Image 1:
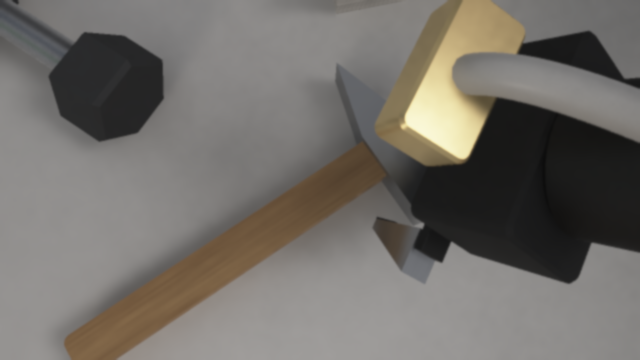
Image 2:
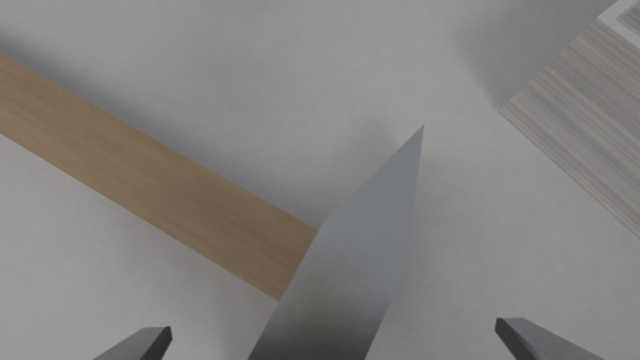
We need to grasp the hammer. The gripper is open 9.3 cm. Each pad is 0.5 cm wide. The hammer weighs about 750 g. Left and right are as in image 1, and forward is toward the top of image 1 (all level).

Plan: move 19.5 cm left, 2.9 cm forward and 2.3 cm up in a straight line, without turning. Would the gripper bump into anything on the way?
No
